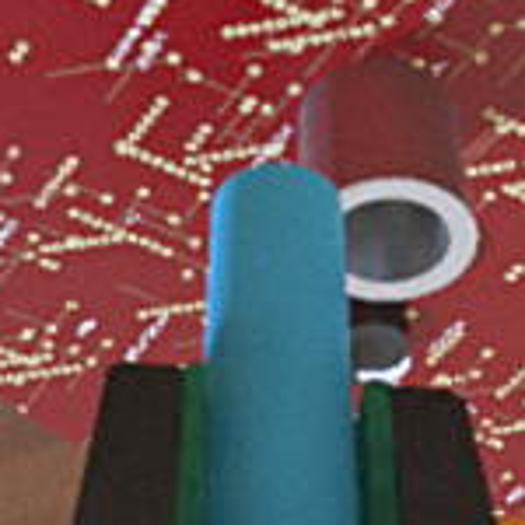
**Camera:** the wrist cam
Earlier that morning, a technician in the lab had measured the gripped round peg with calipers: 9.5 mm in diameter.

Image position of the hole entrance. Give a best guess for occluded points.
[389, 241]

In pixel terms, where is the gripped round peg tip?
[277, 198]

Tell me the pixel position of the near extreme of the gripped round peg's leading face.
[274, 161]

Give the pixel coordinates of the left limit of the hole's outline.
[326, 243]

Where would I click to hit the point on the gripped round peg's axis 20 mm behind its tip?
[277, 474]

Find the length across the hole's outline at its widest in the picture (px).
125 px

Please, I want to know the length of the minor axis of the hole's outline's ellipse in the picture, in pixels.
85 px

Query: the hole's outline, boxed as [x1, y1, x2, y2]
[327, 198, 451, 283]

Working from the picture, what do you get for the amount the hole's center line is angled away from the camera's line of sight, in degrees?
51.5 degrees

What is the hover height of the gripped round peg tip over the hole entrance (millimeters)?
2 mm

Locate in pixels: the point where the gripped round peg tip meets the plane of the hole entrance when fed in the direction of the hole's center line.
[277, 176]

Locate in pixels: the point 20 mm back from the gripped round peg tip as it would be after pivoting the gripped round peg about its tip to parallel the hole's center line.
[277, 474]

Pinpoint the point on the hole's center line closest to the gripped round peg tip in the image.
[391, 263]

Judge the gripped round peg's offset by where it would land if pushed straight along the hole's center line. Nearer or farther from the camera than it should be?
nearer
